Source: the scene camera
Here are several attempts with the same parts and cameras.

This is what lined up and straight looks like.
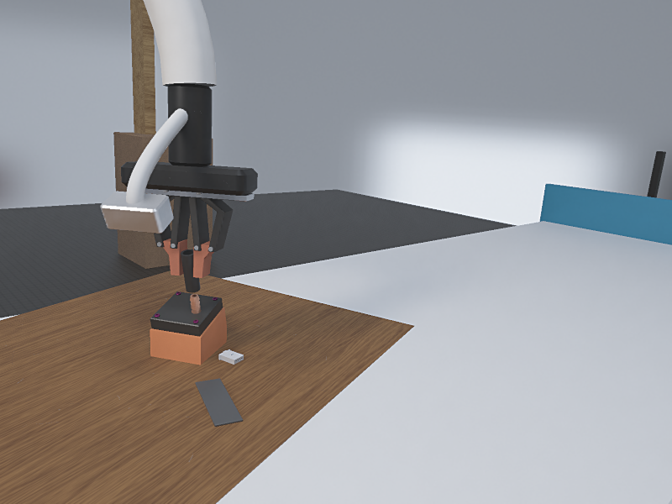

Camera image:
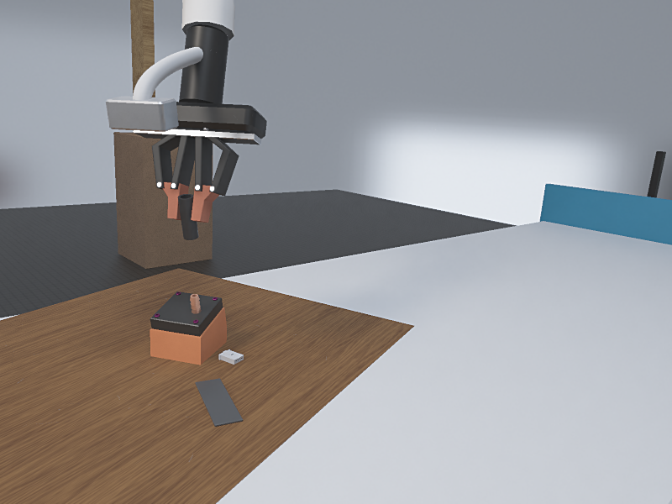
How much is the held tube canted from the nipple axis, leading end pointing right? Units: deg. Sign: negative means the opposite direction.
0
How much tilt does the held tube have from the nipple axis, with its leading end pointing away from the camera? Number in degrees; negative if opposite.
0
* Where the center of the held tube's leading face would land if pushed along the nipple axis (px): (198, 294)
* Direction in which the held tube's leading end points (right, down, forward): [0.00, 0.89, 0.46]
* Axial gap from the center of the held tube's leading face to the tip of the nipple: 68.0 mm

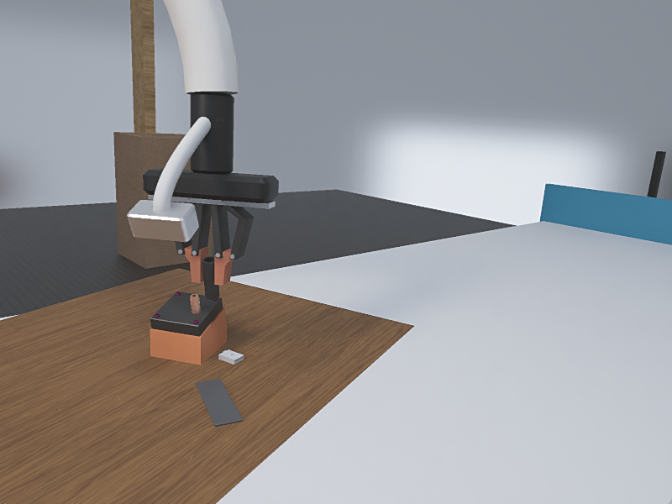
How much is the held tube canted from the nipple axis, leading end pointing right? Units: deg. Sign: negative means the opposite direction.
-2
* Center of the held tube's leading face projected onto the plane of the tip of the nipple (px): (212, 297)
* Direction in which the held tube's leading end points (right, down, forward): [-0.04, 0.89, 0.46]
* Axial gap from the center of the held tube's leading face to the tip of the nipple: 1.3 mm

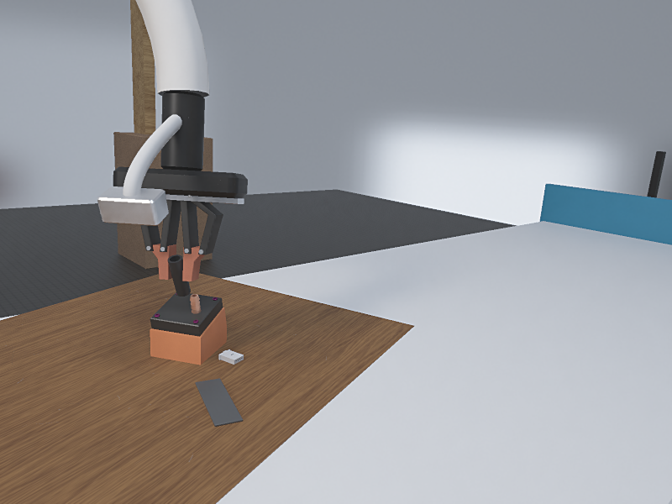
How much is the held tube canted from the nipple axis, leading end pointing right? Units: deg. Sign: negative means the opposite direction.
5
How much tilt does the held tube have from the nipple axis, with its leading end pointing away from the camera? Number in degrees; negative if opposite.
5
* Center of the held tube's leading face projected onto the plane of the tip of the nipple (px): (184, 294)
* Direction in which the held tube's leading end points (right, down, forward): [0.05, 0.83, 0.56]
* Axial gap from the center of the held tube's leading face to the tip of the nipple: 2.5 mm

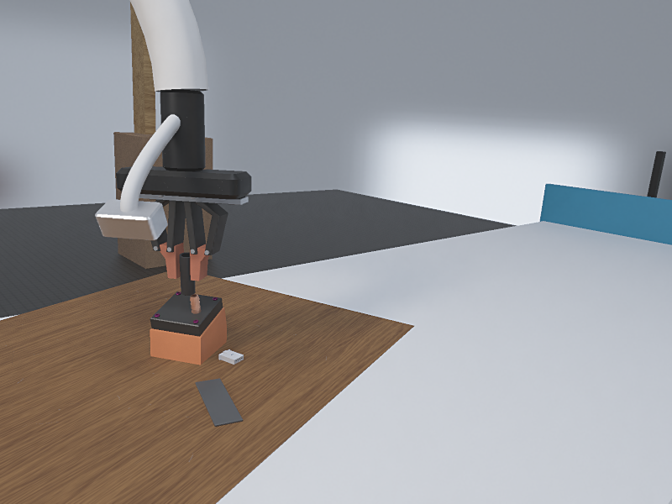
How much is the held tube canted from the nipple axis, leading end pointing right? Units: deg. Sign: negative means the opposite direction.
-5
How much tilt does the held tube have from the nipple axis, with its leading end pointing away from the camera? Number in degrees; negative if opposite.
-3
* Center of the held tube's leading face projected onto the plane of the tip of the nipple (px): (188, 293)
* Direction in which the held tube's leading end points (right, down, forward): [-0.07, 0.92, 0.39]
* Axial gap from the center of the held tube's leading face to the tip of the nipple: 1.6 mm

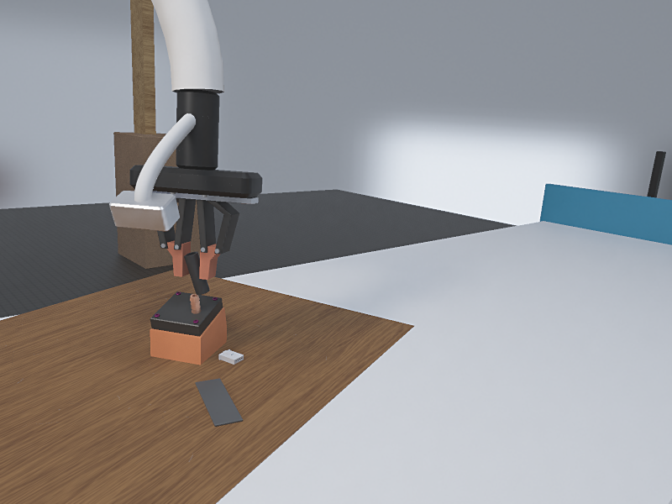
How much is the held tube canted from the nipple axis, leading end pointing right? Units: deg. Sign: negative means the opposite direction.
9
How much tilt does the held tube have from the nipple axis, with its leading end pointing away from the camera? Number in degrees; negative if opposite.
-14
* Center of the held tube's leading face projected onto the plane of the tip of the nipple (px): (203, 293)
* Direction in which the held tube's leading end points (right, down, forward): [0.22, 0.93, 0.29]
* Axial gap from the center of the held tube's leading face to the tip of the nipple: 2.2 mm

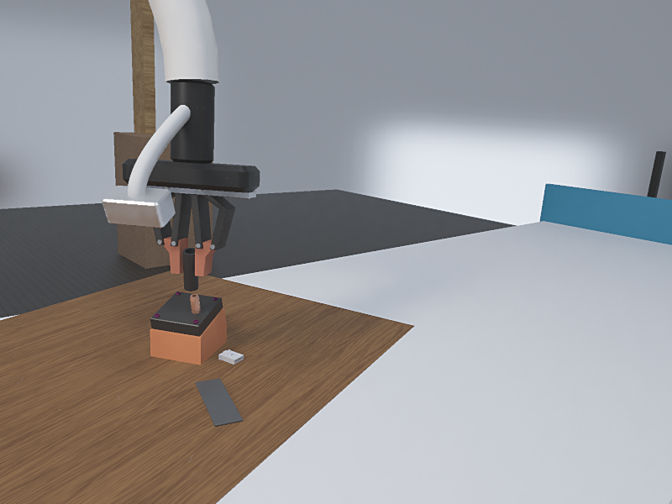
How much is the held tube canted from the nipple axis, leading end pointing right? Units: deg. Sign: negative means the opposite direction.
-5
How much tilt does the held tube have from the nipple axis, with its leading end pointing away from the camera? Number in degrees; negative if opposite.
3
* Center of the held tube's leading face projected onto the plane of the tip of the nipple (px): (192, 297)
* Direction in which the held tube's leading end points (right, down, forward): [-0.11, 0.87, 0.48]
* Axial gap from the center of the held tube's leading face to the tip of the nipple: 12.4 mm

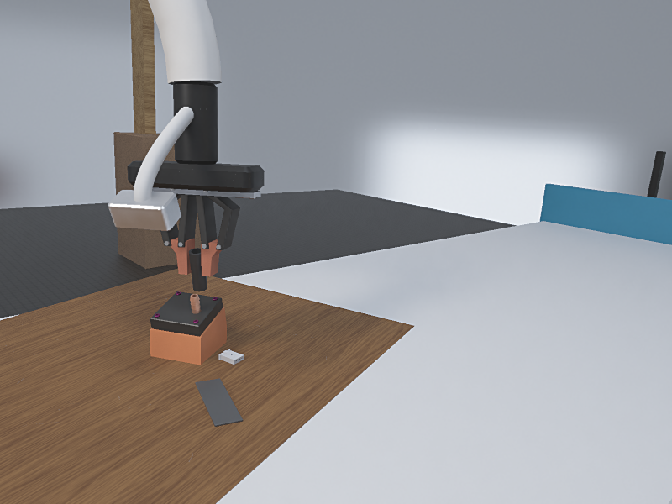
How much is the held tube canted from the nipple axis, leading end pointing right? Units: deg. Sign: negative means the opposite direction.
-1
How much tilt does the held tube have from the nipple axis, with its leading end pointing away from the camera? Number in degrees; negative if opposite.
1
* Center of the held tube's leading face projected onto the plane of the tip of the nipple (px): (201, 296)
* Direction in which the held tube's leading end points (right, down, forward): [-0.02, 0.89, 0.46]
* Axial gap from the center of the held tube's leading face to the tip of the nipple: 10.3 mm
